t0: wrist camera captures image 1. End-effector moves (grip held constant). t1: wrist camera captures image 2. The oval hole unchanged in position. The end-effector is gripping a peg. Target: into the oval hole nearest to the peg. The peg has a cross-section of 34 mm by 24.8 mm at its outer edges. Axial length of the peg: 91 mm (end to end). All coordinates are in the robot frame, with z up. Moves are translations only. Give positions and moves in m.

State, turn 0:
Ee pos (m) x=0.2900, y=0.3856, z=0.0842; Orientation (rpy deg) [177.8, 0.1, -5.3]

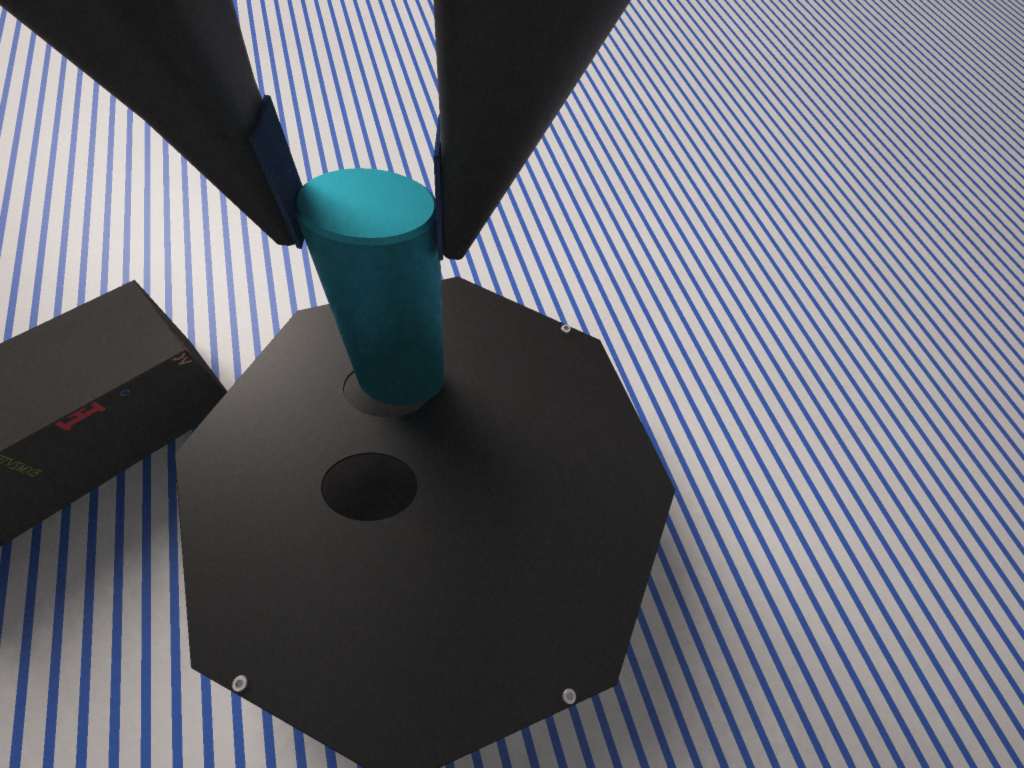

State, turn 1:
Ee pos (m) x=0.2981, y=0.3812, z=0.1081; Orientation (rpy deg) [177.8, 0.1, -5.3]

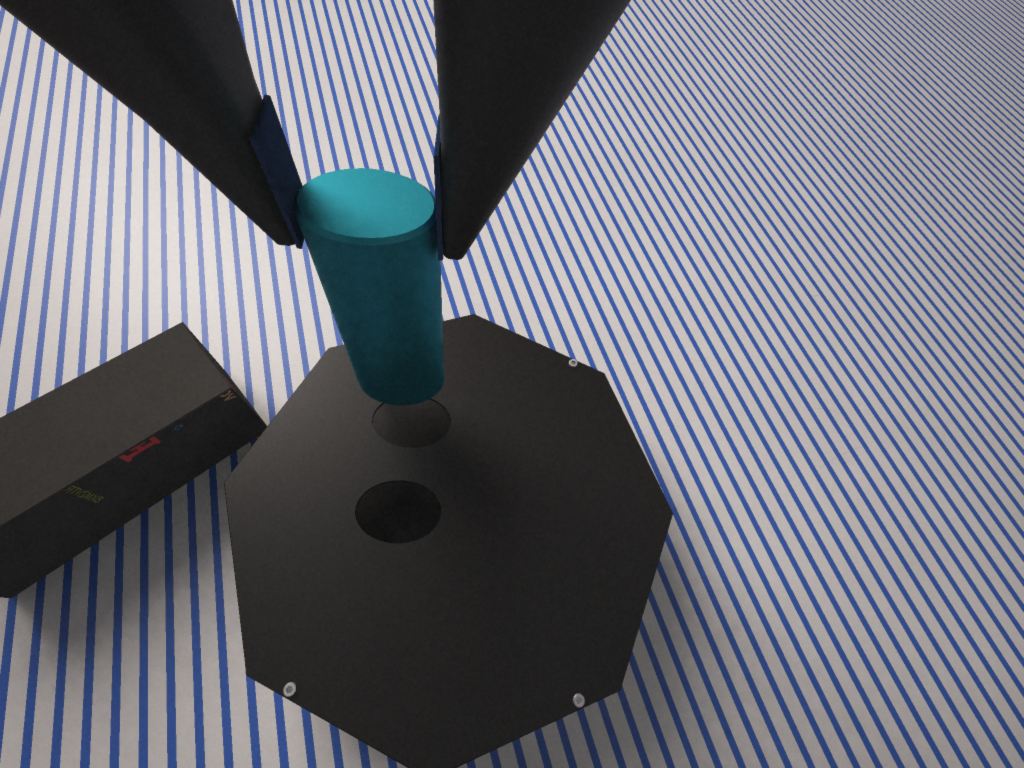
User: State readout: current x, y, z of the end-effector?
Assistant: x=0.2981, y=0.3812, z=0.1081
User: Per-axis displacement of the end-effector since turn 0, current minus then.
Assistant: x=0.0081, y=-0.0044, z=0.0239
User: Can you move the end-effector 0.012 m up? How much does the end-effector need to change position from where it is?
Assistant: x=0.0000, y=0.0000, z=0.0120
